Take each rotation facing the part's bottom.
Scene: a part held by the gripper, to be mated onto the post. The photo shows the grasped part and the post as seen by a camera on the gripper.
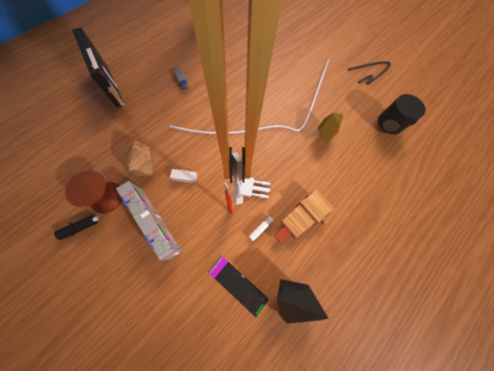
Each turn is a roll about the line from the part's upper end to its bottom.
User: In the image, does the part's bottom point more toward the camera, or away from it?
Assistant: away
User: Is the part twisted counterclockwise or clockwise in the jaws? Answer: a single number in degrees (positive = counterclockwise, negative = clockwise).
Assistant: -20
